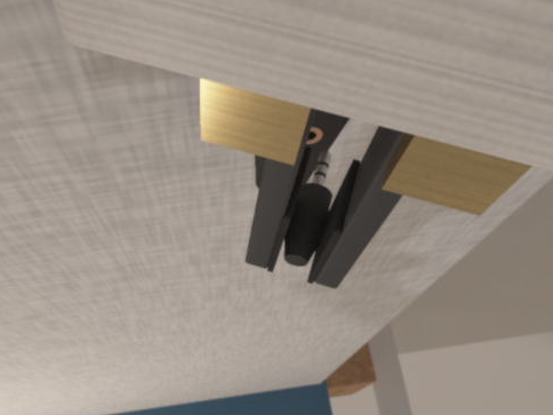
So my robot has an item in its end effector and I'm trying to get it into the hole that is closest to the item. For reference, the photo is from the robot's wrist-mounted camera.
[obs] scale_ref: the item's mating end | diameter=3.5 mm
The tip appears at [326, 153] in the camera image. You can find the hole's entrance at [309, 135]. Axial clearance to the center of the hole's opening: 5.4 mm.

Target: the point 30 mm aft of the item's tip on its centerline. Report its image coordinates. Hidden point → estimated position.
[300, 242]
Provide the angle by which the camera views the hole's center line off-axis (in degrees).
53 degrees
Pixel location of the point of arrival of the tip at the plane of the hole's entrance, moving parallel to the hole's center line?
[325, 137]
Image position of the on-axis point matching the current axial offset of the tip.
[310, 151]
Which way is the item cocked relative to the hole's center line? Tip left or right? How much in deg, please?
Right, 16 degrees
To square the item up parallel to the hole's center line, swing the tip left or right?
Left
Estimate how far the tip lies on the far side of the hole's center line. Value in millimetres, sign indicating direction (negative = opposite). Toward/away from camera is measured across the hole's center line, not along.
2.0
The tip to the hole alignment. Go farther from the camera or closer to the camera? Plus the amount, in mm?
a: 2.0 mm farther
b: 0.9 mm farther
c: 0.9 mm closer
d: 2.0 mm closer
d
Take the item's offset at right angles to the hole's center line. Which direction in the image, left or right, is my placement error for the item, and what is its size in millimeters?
Right, 4.5 mm
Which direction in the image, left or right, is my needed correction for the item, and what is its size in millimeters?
Left, 4.5 mm
